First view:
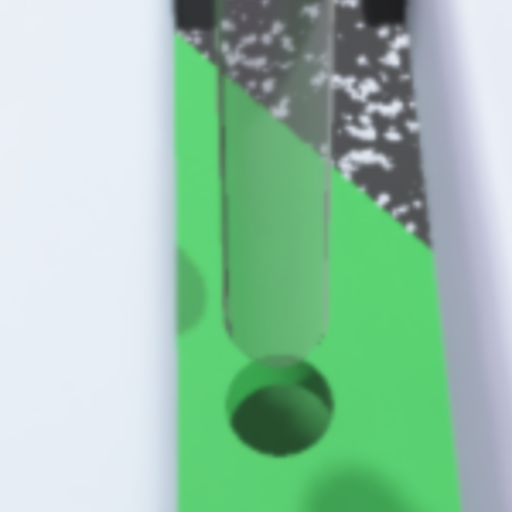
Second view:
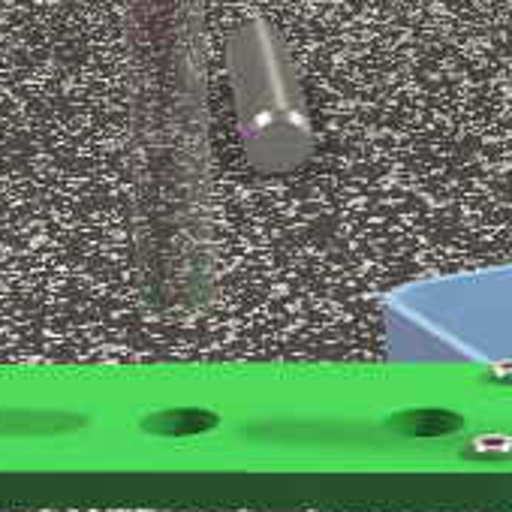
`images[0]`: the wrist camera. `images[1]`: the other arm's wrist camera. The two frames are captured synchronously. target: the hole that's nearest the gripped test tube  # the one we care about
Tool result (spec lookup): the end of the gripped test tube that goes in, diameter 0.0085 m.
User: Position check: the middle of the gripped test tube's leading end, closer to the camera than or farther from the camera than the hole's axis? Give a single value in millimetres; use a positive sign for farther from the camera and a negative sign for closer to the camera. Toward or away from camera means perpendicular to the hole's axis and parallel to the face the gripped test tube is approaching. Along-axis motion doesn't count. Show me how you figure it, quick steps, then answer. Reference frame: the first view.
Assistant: The first view: tip at (275, 322), hole at (279, 404)
The second view: tip at (178, 310), hole at (179, 421)
Let g be the gap along the axis, d the offset away from the first view's camera, and s the offset to the right in the first view
s ≈ 0.1 mm
In the first view it looks 6.0 mm out along the axis: 0.52 g + 0.86 d = 6.0
In the second view it looks 12.3 mm out along the axis: 0.94 g + 0.27 d + 0.2 s = 12.3
Solving: g = 13.4 mm, d = -1.1 mm
=> -1.1

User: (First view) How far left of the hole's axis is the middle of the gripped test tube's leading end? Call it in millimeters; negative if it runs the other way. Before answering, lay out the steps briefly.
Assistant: Tip at (275, 322), hole at (279, 404)
Gap along the axis ≈ 13.3 mm
Pushed straight in, it lands at (281, 415)
Its miss has a component of 0.7 px right
Scale that way ≈ 11.85 px/mm
Offset = 0.7 / 11.85 = 0.1 mm
=> -0.1

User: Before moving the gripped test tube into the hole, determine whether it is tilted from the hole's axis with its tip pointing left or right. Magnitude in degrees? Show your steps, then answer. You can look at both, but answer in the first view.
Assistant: Tip at (275, 322)
30 mm back along its center line: (274, 79)
If it were straight, that would be at (262, 80)
The difference has a component of 12.4 px right
At about 13.59 px/mm, that's 12.4 / 13.59 = 0.9 mm
Its upper end leans asin(0.9 / 30) = 2° that way, so its tip points left
=> Left, 2 degrees
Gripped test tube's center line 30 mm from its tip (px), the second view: (165, 41)
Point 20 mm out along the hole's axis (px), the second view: (167, 250)
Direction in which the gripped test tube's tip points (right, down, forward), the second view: [0.06, 0.94, 0.33]
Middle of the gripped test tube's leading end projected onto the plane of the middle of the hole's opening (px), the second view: (185, 423)

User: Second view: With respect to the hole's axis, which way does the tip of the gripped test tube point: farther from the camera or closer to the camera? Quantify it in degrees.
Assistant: Closer, 1 degree
